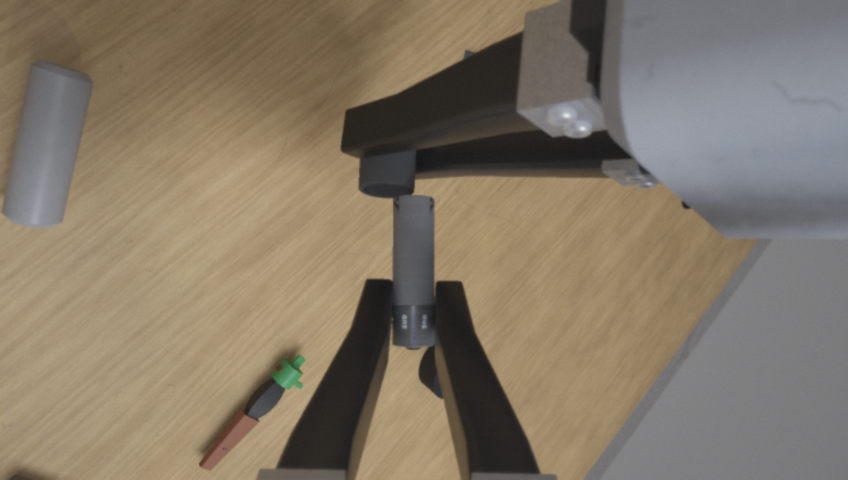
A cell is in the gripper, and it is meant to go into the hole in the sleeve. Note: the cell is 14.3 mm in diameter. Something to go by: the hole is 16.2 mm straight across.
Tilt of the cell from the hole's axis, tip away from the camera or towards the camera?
Towards
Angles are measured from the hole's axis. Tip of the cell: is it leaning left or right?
Left.
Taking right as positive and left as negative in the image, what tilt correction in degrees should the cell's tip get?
1.7°
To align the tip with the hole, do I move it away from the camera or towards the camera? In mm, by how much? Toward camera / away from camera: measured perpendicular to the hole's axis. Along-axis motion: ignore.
Away, 2.5 mm
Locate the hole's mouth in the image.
(386, 191)
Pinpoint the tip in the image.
(413, 198)
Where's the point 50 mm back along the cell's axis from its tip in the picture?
(413, 345)
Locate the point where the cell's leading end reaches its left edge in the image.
(393, 198)
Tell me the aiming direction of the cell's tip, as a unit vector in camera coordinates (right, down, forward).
[0.00, -1.00, 0.10]
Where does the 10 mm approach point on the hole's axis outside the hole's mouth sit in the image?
(385, 218)
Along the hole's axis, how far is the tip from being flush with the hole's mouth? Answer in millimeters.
2.9 mm
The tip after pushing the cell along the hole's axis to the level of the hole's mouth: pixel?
(413, 190)
